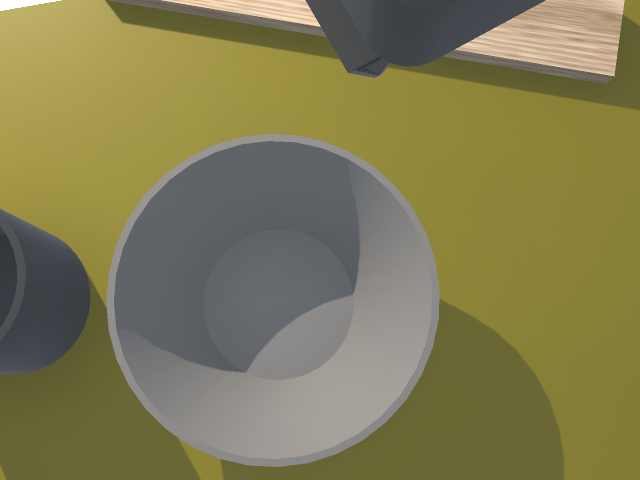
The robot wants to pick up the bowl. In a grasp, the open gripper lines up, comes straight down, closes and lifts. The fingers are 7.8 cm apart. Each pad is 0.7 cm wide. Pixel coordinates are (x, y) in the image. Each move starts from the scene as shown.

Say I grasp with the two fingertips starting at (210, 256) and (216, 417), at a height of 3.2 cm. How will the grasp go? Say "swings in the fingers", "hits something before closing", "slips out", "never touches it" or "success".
hits something before closing

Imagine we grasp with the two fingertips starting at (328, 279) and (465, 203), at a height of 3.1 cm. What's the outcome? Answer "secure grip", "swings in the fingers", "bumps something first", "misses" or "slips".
swings in the fingers
